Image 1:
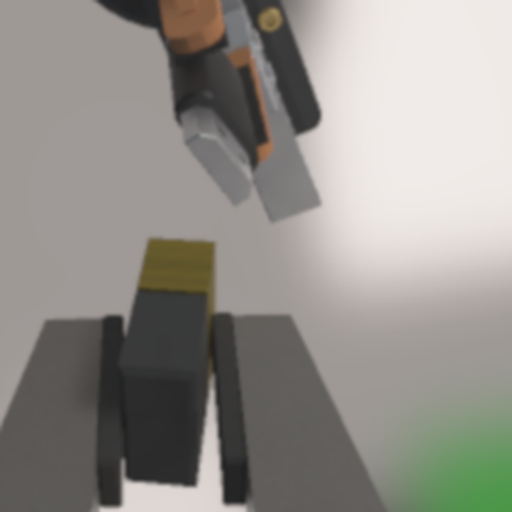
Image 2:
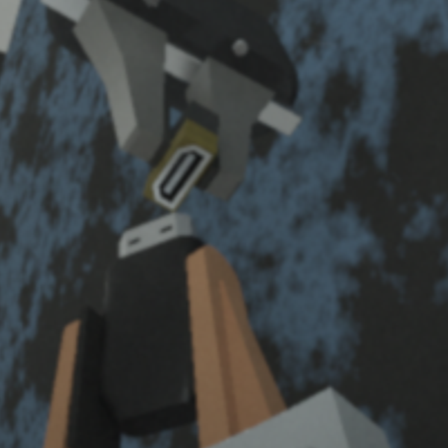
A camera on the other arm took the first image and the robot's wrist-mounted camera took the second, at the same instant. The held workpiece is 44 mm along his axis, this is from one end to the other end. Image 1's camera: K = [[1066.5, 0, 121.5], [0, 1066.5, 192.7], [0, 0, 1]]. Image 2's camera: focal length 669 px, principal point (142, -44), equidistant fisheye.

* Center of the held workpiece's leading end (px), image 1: (222, 168)
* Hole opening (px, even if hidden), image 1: (182, 296)
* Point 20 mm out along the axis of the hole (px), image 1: (198, 208)
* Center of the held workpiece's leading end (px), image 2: (155, 230)
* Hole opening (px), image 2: (178, 175)
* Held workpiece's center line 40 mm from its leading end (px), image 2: (160, 399)
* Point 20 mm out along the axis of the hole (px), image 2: (169, 220)
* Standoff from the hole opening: 28.6 mm
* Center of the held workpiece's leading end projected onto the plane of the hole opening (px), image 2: (171, 164)
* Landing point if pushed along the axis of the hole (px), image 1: (204, 287)
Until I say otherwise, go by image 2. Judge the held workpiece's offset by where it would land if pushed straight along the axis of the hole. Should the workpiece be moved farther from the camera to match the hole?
Yes
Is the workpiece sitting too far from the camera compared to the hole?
No
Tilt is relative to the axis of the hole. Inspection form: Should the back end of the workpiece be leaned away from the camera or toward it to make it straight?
The back end should be leaned 4° toward the camera.
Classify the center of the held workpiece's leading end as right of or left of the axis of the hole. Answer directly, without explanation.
Left
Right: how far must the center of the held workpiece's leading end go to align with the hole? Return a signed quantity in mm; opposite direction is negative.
2.1
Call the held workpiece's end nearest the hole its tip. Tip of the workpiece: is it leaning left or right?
Left.
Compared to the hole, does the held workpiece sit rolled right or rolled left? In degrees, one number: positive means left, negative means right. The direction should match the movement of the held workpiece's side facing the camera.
-33
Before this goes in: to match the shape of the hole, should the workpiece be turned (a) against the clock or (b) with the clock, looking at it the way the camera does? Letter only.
a
